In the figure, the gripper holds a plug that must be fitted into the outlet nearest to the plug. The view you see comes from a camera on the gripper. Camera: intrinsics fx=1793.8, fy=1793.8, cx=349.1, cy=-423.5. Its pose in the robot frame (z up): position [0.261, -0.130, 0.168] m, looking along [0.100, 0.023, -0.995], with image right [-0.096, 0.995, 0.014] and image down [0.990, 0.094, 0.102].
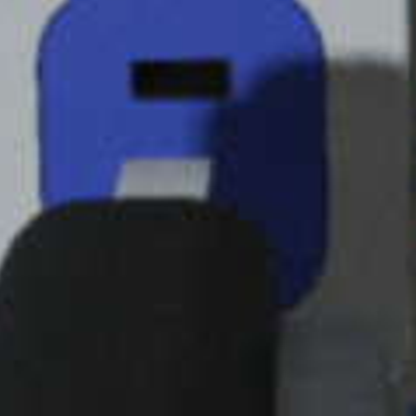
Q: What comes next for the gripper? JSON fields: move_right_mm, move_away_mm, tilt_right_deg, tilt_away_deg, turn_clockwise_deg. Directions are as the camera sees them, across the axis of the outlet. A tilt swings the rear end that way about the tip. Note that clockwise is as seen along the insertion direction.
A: {"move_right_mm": -0.4, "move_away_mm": 0.1, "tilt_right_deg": 0, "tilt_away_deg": 0, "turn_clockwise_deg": 0}
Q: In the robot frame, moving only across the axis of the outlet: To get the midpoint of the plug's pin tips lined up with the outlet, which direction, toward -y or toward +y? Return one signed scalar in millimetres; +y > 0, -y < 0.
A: -0.4
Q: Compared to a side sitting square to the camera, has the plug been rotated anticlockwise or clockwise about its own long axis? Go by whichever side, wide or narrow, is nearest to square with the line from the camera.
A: anticlockwise
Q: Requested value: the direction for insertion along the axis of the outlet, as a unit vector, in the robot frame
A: [0.00, 0.00, -1.00]
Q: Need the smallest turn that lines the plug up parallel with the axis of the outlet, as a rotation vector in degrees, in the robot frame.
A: [0, 0, 0]
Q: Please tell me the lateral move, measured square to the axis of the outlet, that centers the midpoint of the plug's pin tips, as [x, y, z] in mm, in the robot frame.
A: [0.0, -0.4, 0.0]
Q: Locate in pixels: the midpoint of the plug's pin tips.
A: [170, 250]
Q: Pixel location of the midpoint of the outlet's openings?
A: [182, 154]
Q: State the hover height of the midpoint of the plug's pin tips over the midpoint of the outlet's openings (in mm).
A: 16.7 mm
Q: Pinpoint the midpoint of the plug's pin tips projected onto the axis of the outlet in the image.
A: [165, 250]
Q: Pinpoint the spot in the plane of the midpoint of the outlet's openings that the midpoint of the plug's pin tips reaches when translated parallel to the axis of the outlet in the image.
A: [187, 154]
